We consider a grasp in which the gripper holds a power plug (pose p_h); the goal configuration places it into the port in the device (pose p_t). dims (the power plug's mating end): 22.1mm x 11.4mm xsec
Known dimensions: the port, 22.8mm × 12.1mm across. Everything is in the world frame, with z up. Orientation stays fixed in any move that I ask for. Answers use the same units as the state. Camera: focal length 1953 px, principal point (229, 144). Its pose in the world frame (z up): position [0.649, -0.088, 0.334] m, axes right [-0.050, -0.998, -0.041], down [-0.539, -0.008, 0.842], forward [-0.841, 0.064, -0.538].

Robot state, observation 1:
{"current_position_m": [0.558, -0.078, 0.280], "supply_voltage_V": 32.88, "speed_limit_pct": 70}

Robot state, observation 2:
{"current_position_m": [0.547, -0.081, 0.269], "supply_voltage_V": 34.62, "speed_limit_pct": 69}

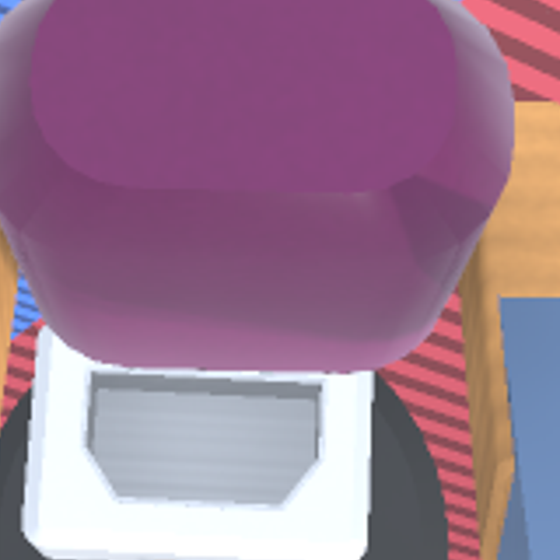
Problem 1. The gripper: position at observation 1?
[0.558, -0.078, 0.280]

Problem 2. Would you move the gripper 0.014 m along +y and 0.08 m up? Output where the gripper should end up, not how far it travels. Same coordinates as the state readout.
[0.547, -0.067, 0.349]

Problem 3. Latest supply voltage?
34.62 V
